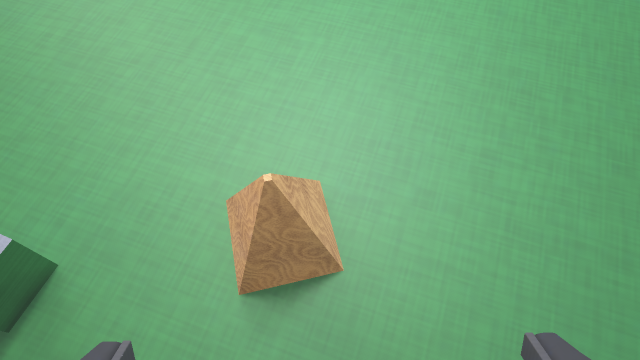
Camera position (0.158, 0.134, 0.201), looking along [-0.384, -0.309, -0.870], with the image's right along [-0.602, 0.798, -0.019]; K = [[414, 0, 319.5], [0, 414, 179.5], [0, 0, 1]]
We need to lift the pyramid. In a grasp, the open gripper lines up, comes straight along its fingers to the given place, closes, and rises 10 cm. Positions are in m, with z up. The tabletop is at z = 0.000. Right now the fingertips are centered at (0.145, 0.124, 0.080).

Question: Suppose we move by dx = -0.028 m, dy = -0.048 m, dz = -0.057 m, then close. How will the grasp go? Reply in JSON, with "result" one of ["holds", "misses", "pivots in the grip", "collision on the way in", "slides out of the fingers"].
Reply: {"result": "slides out of the fingers"}

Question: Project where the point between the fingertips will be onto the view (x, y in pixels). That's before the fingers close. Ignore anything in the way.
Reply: (279, 244)
